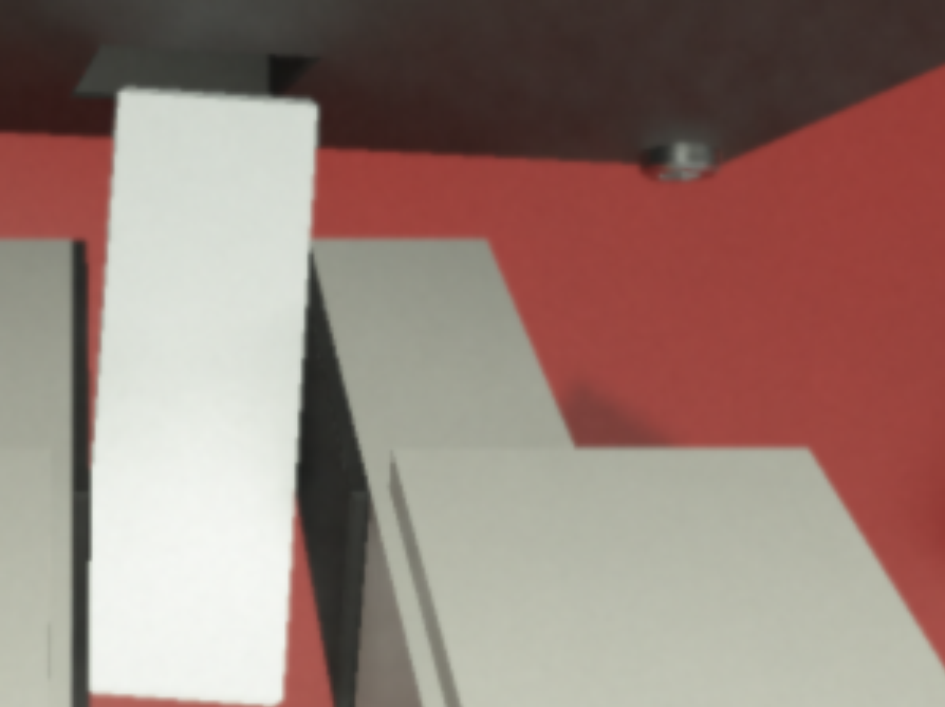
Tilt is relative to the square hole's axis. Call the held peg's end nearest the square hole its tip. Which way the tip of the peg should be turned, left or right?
It should be turned to the left.
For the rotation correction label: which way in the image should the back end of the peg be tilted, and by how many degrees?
Right, 3.0°
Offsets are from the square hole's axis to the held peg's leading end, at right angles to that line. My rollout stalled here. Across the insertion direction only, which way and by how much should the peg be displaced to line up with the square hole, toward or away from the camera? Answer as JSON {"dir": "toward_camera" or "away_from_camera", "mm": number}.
{"dir": "toward_camera", "mm": 2.7}
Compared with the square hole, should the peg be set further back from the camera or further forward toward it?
Further forward
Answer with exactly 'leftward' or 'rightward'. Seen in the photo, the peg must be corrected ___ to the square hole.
leftward
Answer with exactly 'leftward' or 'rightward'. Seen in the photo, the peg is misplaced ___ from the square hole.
rightward
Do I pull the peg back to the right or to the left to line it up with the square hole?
left
